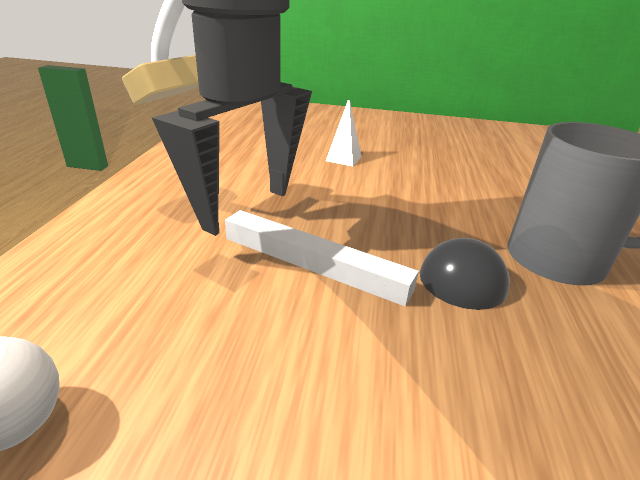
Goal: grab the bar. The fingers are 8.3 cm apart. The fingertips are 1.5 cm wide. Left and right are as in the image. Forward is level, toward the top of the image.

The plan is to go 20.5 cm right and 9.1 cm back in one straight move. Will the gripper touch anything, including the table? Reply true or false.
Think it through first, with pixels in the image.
Path of the gripper's tip: [247, 211] to [513, 284]
Height above the table: 2.9 cm to 2.9 cm
After 16.0 cm, a finger hits the dome at [452, 239].
Answer: true
